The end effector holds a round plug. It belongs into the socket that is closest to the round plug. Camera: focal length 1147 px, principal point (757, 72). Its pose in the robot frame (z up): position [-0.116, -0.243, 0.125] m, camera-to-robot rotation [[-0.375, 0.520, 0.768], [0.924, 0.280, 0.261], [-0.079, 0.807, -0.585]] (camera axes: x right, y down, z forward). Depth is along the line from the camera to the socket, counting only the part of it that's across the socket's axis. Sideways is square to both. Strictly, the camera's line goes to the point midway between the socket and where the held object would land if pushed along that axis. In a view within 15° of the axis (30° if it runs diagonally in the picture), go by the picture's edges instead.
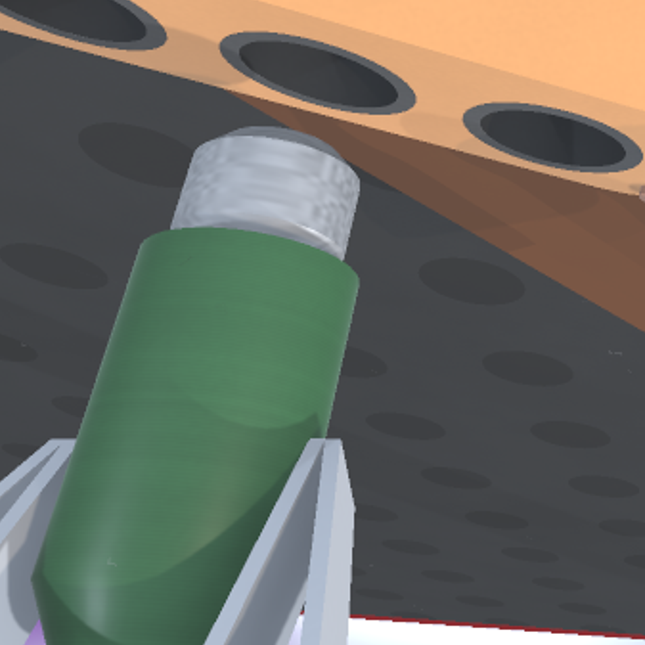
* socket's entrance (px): (319, 75)
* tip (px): (284, 152)
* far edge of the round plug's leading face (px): (277, 173)
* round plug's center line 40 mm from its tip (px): (182, 526)
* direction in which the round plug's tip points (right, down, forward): [0.03, -0.85, 0.52]
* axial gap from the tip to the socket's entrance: 10 mm
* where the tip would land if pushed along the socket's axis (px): (312, 72)

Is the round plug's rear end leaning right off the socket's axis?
yes

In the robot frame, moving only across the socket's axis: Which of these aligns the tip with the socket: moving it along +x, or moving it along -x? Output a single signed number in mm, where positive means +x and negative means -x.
+1

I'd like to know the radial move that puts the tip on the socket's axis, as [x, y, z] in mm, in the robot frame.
[0.6, 0.9, -0.1]

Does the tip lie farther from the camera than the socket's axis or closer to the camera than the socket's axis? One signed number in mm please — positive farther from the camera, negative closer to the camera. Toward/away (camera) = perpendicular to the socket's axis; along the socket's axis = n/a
0

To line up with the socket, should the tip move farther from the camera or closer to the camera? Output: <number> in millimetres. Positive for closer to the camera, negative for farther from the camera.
0

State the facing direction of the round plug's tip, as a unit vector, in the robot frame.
[-0.06, -0.08, -1.00]

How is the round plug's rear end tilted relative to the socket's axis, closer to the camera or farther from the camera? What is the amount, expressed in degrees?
closer, 9.8°

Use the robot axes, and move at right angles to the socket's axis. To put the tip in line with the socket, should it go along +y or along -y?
+y
